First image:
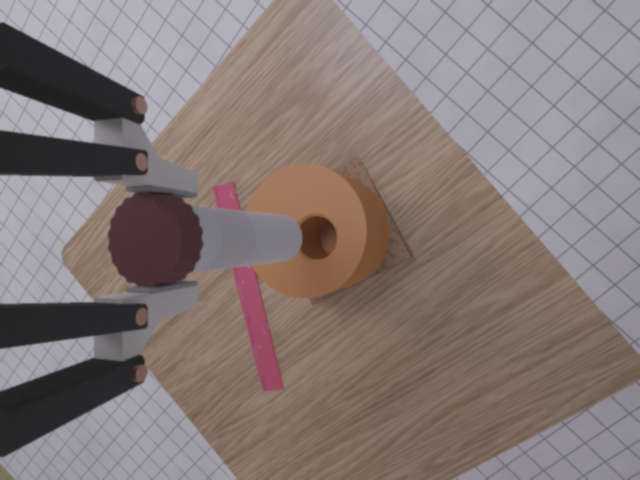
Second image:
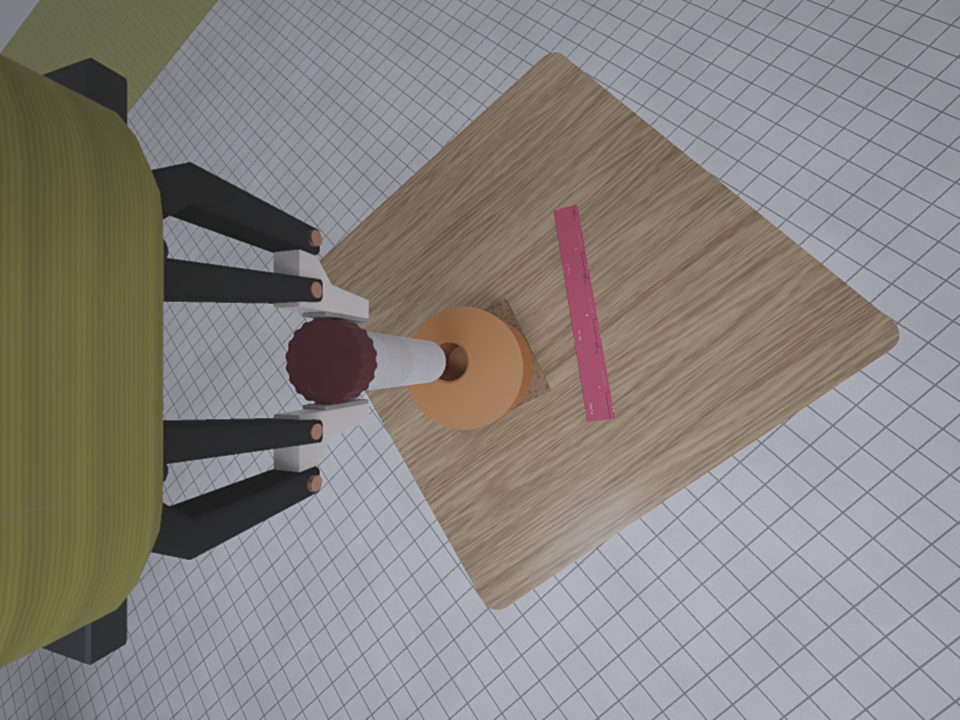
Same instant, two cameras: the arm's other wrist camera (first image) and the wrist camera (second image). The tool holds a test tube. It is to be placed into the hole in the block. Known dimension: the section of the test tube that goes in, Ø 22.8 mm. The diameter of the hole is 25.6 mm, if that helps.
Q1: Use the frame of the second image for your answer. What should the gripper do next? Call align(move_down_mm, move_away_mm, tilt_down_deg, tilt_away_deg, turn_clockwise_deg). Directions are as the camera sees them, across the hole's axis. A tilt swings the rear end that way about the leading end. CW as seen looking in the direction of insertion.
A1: align(0.0, 1.2, 0, 0, 0)
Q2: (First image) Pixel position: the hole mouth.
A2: (315, 237)
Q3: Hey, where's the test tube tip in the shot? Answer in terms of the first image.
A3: (281, 238)
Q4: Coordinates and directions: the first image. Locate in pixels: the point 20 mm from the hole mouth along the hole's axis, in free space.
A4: (301, 237)
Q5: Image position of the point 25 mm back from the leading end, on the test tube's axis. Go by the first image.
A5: (256, 238)
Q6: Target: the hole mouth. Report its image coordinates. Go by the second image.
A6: (447, 361)
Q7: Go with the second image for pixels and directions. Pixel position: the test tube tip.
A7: (426, 361)
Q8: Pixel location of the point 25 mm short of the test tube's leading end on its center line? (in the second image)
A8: (407, 361)
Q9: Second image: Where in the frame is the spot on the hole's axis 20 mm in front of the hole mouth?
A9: (437, 361)
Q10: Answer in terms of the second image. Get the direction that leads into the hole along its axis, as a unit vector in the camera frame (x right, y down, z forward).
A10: [0.24, 0.01, 0.97]
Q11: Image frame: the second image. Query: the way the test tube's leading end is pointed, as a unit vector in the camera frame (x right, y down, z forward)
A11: [0.24, 0.01, 0.97]
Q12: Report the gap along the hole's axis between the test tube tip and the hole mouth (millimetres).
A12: 40.9
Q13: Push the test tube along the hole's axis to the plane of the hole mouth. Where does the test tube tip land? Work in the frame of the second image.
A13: (449, 361)
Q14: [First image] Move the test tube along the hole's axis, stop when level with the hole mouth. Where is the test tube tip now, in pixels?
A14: (313, 237)
